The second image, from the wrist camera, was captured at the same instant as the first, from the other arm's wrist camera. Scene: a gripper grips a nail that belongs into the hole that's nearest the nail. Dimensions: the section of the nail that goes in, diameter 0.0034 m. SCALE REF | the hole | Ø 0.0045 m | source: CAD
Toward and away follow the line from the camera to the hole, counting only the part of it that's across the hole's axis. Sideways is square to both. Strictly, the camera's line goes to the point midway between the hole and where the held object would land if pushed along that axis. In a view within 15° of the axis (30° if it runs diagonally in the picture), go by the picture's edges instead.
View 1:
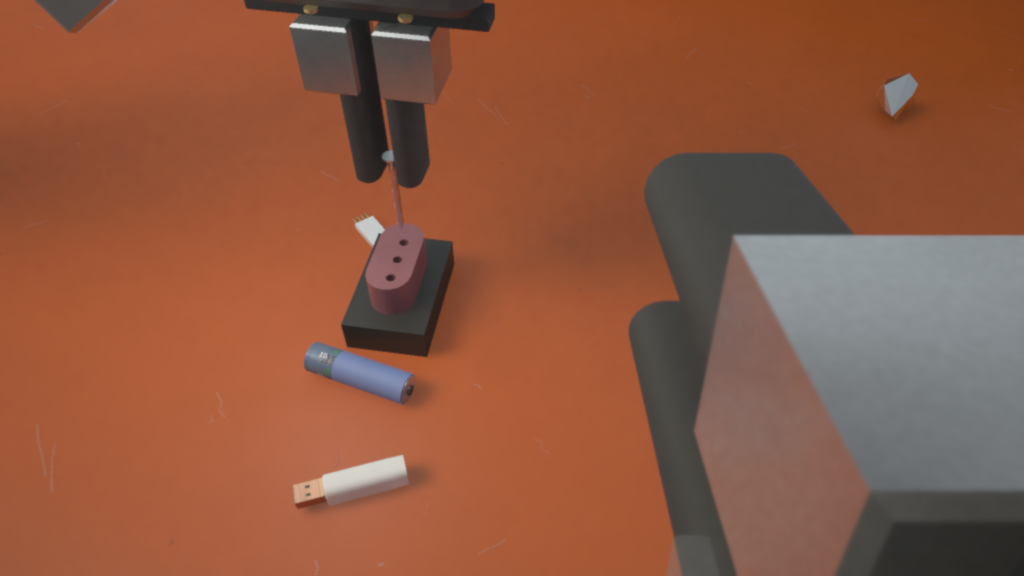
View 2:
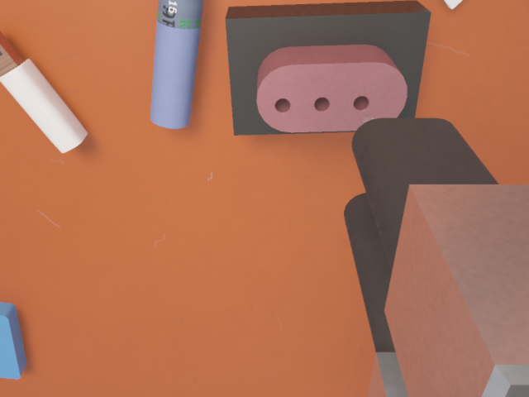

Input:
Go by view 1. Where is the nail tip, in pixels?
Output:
(401,229)
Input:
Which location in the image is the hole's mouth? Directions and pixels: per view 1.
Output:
(403,242)
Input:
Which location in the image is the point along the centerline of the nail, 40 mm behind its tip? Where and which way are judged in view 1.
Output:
(391,160)
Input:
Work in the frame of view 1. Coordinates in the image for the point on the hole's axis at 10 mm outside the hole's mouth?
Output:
(401,226)
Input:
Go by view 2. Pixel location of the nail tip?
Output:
(365,115)
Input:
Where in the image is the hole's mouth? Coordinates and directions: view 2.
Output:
(361,103)
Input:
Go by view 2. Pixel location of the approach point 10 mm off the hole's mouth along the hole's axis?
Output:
(367,117)
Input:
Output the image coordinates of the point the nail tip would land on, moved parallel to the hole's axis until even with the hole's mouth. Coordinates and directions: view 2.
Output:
(360,103)
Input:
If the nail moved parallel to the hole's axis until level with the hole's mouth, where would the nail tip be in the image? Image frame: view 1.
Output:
(403,242)
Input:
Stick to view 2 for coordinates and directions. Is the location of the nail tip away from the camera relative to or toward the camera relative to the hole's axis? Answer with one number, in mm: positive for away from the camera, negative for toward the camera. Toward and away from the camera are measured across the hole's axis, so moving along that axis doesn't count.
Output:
-0.1
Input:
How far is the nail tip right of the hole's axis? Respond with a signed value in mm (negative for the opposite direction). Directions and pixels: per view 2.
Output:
-0.2
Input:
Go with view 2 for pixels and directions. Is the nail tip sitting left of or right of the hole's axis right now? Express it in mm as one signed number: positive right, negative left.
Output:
-0.2
